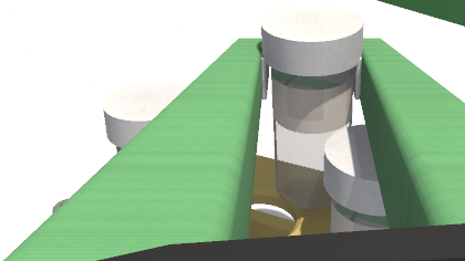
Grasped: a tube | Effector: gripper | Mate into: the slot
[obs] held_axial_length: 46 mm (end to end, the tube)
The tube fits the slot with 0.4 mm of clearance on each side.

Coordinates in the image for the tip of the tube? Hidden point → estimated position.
x=312, y=187

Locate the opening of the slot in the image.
x=256, y=214

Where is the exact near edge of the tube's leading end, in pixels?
x=314, y=209

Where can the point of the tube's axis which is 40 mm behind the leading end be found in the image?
x=312, y=46

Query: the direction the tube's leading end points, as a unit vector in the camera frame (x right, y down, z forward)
[0.02, 0.91, 0.41]

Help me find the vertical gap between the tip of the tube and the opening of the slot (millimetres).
2.9 mm

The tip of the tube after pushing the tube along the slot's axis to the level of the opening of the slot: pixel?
x=312, y=196

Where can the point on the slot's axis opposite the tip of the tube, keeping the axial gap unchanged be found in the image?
x=256, y=205

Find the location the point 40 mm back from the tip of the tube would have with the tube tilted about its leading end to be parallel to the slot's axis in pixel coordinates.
x=315, y=42

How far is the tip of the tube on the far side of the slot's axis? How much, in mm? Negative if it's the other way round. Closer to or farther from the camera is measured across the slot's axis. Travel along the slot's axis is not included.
+7.2

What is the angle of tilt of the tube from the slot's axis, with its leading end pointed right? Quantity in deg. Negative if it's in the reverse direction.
+1.2

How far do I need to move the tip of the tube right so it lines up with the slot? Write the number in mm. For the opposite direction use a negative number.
-14.2

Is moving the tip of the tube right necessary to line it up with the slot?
no

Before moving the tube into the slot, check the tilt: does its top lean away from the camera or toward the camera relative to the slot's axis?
toward

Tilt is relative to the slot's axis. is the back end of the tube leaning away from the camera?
no
